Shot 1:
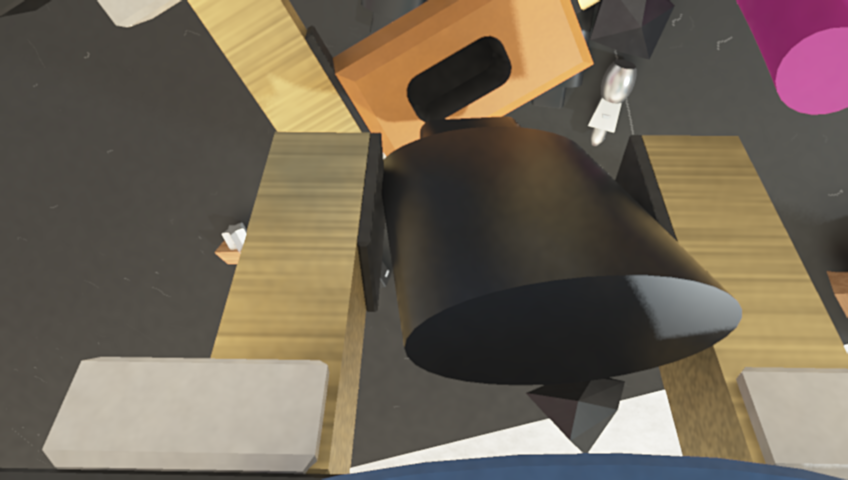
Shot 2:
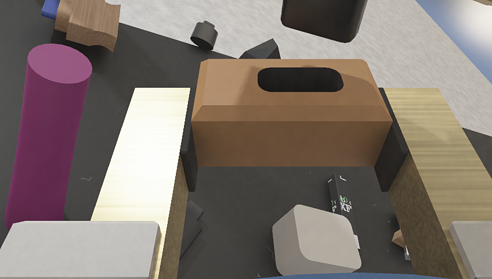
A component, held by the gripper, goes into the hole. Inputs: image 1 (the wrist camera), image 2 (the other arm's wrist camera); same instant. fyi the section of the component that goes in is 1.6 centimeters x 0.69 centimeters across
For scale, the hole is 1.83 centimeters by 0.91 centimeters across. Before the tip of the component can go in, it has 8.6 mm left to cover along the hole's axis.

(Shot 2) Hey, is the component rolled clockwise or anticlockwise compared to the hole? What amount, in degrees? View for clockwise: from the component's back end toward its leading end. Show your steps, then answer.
Across its leading end, its midline runs from (284, 18) to (353, 37)
Matched to the hole, that would run from (282, 26) to (353, 29)
So it's rolled about 27° clockwise
=> 27° clockwise
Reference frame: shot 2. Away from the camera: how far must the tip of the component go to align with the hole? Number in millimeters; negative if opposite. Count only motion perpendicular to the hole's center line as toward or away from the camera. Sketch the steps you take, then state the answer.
Shot 2: leading end at (318, 28), hole at (299, 79)
Shot 1: leading end at (468, 137), hole at (459, 80)
Let g be the gap along the axis, d the offset away from shot 2's camera, and s the offset to the right in shot 2
s ≈ 2.3 mm
In shot 2 it looks 10.9 mm out along the axis: 0.82 g + 0.57 d - 0.01 s = 10.9
In shot 1 it looks 7.3 mm out along the axis: 0.31 g + 0.84 d - 0.45 s = 7.3
Solving: g = 8.6 mm, d = 6.7 mm
=> -6.7
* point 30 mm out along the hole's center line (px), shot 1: (511, 135)
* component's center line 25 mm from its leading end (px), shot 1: (505, 203)
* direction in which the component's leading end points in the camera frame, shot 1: [-0.12, -0.48, 0.87]
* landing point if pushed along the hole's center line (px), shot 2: (312, 63)
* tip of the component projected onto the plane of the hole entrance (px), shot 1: (456, 122)
